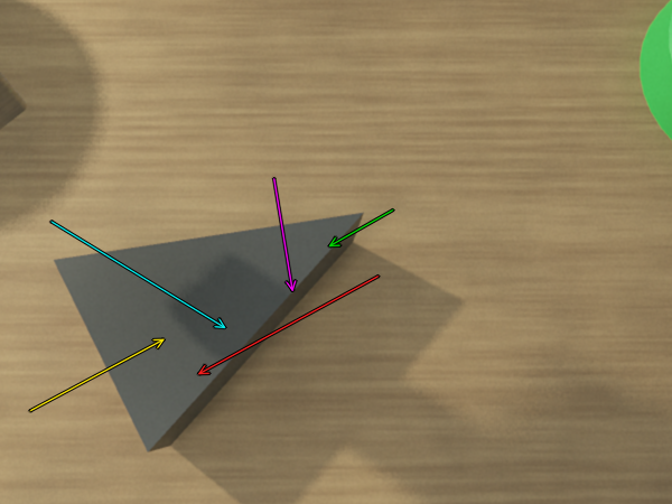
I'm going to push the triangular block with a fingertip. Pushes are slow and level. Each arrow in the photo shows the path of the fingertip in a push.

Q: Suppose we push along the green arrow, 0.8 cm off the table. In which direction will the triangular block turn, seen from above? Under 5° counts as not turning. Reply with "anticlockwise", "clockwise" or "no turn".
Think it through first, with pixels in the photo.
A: The push goes from (393, 210) to (329, 245).
In the photo, it goes mostly left.
The center of mass is at (198, 313). Projected to the push's height, it's at (201, 317).
The push's line passes through the center of mass.
Pushing left, through the center of mass, slides it with almost no turn.
Answer: no turn
